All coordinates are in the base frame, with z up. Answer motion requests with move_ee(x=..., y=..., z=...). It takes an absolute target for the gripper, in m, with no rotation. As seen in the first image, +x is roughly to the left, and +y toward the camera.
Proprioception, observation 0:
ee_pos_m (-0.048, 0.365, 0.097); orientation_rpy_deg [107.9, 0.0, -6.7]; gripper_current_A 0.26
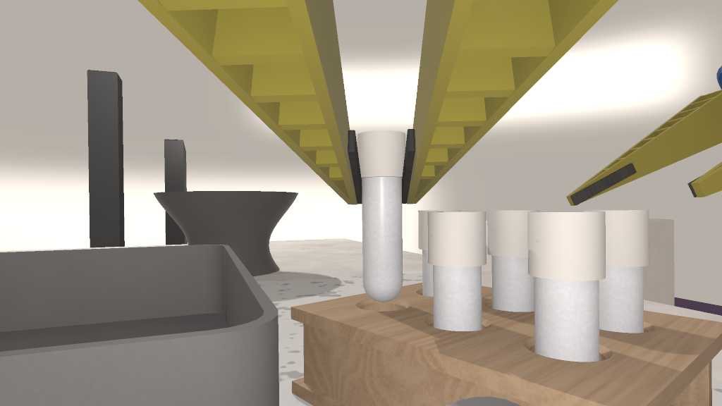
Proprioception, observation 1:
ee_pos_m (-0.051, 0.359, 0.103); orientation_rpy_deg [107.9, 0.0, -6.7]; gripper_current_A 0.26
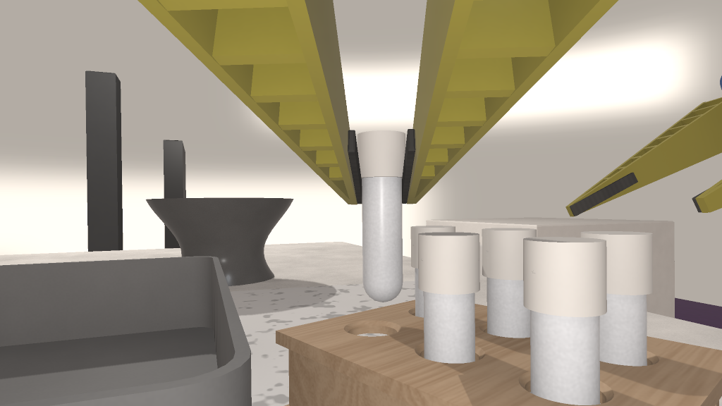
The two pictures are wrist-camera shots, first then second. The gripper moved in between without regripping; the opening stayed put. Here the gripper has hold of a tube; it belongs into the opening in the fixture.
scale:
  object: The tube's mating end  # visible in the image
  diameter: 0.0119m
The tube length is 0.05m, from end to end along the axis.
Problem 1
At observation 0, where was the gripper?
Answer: (-0.048, 0.365, 0.097)

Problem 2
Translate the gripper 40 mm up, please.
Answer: move_ee(x=-0.051, y=0.359, z=0.143)
